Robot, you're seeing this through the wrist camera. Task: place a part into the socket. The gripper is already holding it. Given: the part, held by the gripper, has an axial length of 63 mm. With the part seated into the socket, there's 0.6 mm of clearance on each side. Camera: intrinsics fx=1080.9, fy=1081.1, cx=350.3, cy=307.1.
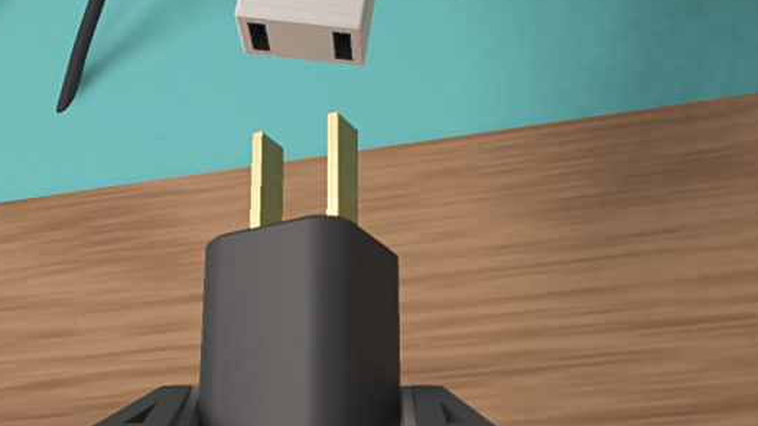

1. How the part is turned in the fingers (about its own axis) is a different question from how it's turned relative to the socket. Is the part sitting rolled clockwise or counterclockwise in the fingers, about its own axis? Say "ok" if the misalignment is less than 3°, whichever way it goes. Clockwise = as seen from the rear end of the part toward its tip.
Counterclockwise
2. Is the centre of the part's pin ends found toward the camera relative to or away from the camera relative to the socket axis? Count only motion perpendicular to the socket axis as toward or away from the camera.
Away
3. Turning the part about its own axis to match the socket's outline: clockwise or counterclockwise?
Clockwise
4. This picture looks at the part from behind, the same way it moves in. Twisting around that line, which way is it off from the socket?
Counterclockwise.
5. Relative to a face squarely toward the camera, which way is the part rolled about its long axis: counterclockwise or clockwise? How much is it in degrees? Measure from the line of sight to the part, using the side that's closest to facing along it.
Counterclockwise, 31°
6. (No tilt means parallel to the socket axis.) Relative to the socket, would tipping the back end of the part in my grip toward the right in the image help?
No
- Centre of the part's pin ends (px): (305, 129)
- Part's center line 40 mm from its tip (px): (301, 393)
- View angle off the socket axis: 59°
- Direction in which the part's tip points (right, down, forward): [0.00, -0.95, 0.31]
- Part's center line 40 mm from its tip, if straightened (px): (257, 390)
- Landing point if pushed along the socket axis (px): (319, 53)
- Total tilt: 9°
